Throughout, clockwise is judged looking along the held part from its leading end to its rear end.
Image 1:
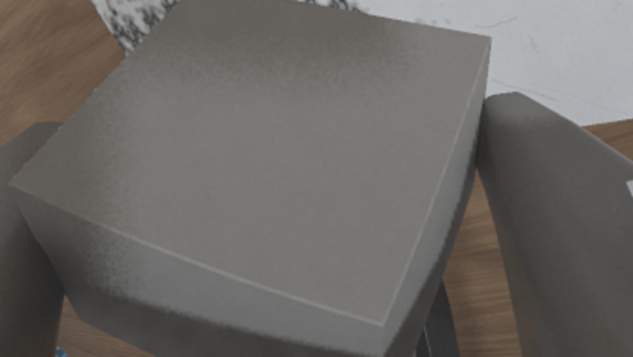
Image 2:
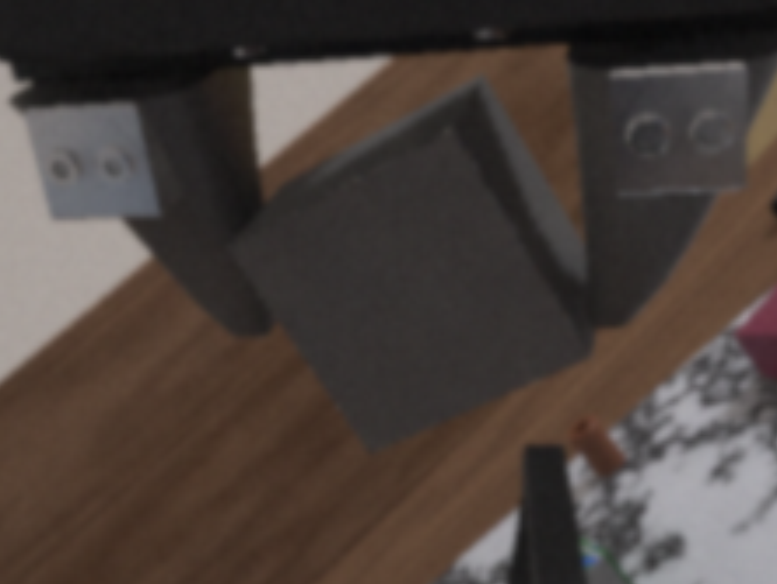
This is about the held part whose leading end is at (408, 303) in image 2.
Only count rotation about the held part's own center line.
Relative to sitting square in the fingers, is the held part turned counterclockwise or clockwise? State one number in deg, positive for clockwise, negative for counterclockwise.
-25
